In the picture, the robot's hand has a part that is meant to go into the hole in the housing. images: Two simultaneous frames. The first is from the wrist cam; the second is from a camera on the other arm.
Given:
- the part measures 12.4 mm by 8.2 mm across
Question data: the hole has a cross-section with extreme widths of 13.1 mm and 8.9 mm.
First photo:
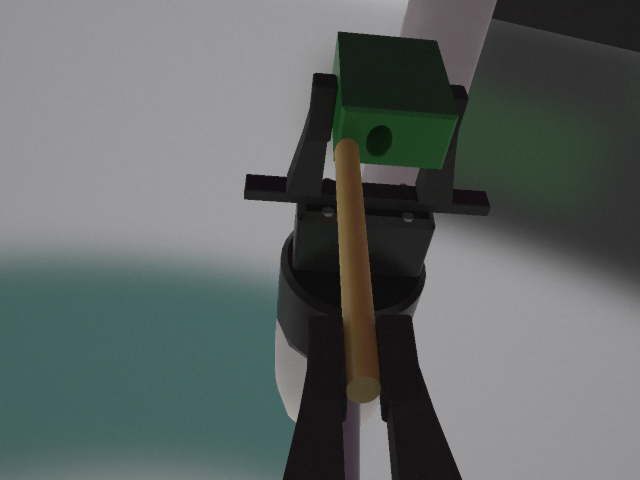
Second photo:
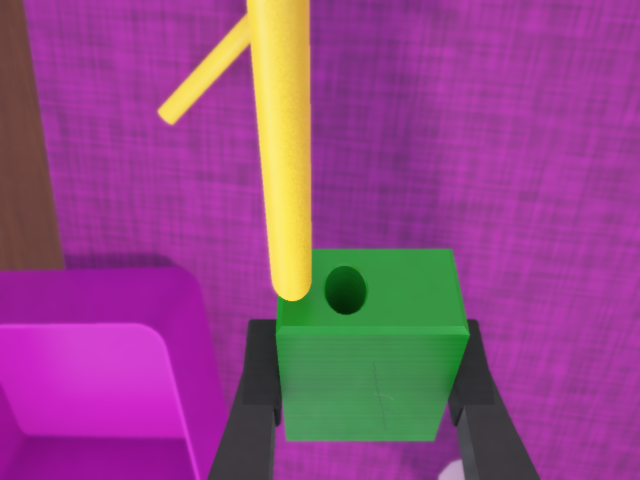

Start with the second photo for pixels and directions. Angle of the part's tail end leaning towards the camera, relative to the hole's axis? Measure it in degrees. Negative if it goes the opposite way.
0

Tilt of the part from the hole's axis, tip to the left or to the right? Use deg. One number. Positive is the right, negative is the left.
0

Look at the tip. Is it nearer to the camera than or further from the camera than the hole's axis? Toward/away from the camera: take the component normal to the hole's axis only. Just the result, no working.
nearer

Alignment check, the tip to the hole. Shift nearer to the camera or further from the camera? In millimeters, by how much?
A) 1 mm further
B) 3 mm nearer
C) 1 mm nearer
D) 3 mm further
A

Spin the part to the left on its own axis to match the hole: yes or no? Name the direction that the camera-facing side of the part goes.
yes

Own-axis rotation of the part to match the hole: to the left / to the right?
left

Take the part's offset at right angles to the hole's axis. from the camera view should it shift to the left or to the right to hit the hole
to the right

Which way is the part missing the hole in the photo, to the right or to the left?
It's missing it to the left.
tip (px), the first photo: (346, 153)
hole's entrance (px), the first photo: (379, 141)
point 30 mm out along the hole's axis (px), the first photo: (386, 201)
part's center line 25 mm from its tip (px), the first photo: (350, 204)
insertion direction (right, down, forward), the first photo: [-0.01, -0.73, 0.69]
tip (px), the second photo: (291, 276)
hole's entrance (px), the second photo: (345, 288)
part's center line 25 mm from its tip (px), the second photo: (287, 184)
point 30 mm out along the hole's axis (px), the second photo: (351, 181)
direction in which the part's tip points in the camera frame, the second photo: [-0.01, 0.68, 0.73]
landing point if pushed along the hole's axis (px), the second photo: (292, 293)
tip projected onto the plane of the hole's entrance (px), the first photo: (346, 142)
